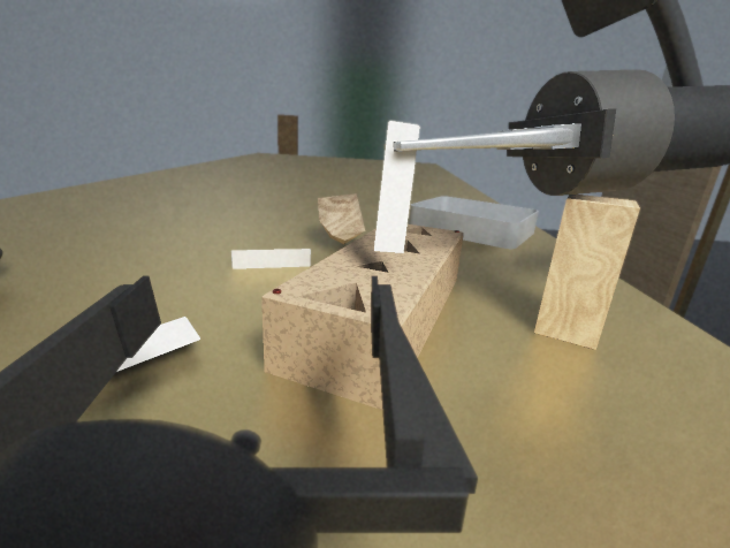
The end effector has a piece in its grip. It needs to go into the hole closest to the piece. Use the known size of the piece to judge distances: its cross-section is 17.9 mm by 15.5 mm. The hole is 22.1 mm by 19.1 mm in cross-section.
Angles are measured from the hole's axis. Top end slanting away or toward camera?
away
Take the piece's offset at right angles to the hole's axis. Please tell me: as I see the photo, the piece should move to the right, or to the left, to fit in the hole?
To the left
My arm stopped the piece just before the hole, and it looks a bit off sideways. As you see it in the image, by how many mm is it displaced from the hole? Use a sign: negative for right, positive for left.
-5.8 mm
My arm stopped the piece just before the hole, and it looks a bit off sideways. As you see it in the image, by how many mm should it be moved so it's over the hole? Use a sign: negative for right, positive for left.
+5.8 mm
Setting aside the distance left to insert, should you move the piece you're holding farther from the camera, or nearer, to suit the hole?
Farther
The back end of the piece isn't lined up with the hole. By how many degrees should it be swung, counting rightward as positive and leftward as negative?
-2°
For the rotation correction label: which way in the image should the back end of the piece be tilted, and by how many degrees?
Left, 2°
